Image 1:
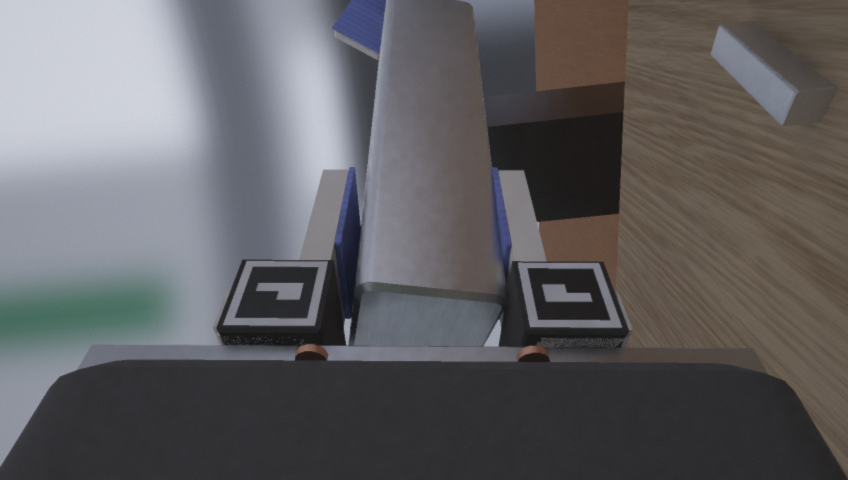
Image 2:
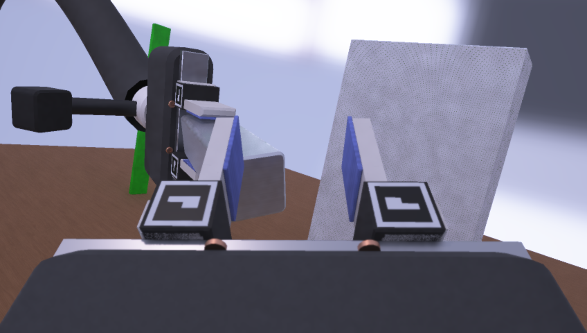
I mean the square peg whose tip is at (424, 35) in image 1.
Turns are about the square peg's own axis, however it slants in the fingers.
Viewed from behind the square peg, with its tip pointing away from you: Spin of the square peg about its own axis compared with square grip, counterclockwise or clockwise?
clockwise
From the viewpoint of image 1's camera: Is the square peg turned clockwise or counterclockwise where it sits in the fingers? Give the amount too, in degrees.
clockwise, 10 deg
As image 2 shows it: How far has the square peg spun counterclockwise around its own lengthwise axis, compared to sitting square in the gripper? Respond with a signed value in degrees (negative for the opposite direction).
+10
